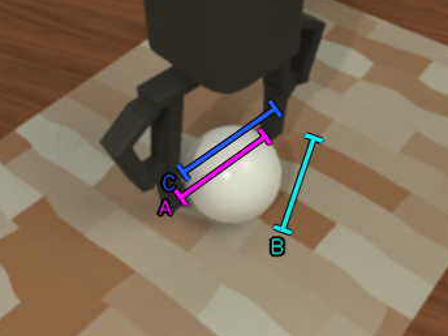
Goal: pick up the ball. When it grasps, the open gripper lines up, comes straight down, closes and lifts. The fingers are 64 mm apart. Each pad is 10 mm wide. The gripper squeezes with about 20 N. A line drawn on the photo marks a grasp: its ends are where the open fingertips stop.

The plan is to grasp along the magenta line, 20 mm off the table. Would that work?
Yes
